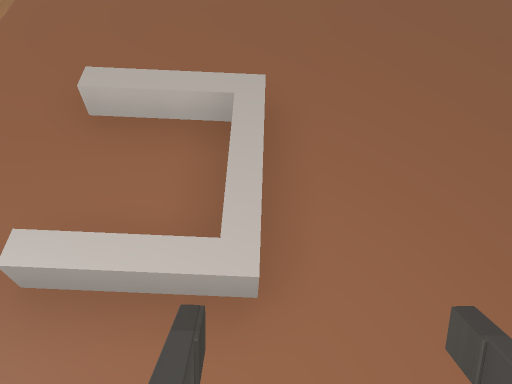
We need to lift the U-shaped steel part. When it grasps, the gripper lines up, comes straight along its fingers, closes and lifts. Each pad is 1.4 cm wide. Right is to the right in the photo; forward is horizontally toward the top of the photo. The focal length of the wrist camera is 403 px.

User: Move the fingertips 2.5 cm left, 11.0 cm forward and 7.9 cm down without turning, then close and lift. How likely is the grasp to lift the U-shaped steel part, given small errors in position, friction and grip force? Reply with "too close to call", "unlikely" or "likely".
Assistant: unlikely

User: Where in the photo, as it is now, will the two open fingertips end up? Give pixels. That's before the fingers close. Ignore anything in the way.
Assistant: (186, 183) and (302, 185)

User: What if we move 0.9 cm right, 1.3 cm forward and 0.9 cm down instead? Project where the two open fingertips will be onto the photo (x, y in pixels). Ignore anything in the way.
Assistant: (238, 294) and (453, 295)

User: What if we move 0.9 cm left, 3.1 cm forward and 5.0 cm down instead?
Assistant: (197, 290) and (359, 291)

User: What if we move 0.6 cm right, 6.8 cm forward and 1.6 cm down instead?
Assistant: (234, 176) and (400, 178)

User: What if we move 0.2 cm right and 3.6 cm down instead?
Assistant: (217, 358) and (410, 358)

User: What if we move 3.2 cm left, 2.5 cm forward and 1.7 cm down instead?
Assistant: (124, 269) and (321, 271)

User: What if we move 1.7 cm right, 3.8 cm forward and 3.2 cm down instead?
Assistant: (259, 258) and (430, 259)

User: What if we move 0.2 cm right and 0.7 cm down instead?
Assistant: (214, 334) and (444, 335)

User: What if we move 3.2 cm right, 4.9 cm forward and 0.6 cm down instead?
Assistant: (302, 199) and (488, 202)
